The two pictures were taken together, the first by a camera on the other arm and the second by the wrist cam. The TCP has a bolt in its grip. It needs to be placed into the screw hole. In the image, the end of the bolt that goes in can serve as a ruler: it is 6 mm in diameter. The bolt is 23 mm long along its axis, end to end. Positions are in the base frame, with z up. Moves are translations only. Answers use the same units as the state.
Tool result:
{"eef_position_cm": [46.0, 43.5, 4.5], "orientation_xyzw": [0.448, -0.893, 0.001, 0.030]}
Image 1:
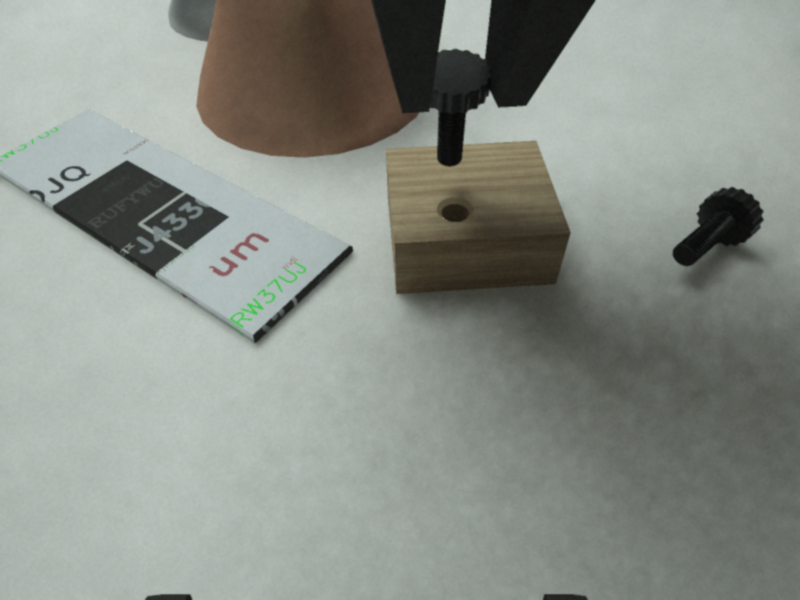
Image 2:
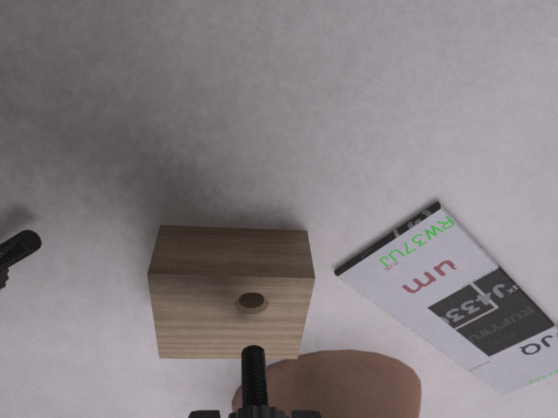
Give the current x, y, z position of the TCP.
[46.0, 43.5, 4.5]

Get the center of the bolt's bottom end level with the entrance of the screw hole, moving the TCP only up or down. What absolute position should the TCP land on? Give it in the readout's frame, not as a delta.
[46.0, 43.5, 3.6]
